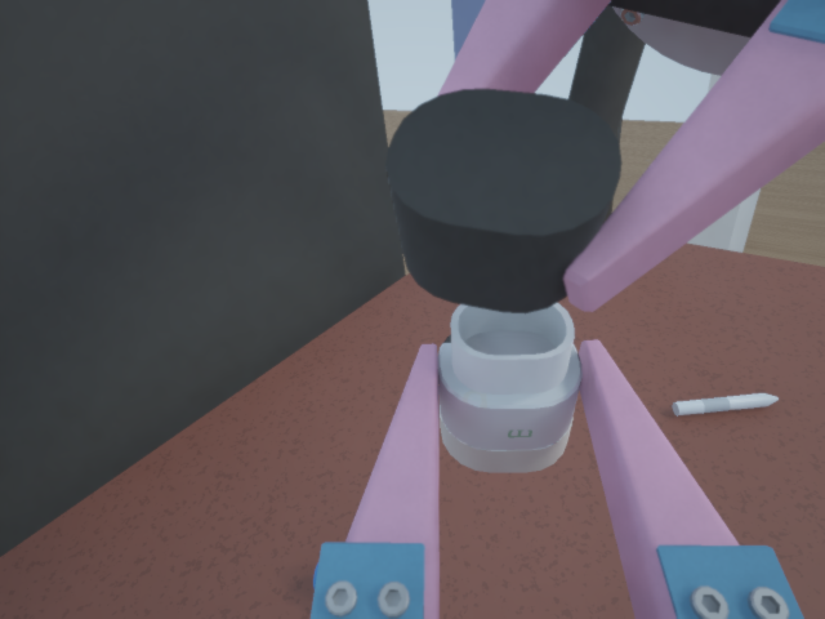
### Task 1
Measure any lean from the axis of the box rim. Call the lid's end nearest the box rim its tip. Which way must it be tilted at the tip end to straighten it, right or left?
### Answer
right
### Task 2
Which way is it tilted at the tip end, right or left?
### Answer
left
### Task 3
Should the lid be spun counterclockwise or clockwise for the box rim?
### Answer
Counterclockwise
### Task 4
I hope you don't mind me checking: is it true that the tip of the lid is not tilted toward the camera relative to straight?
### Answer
Yes
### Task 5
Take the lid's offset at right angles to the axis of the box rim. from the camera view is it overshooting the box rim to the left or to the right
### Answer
to the left
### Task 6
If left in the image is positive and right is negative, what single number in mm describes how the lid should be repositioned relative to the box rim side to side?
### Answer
-4.5 mm
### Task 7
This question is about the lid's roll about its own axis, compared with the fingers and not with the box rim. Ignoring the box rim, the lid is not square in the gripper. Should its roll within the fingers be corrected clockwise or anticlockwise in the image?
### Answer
Clockwise
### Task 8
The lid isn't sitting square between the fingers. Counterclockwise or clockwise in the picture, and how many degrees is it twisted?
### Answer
Counterclockwise, 29.8°
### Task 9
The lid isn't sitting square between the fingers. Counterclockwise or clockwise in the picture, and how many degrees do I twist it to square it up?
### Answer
Clockwise, 29.8°
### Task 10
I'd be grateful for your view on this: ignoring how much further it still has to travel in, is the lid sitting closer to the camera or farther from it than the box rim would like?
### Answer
closer
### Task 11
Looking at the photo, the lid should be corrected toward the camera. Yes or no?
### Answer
No
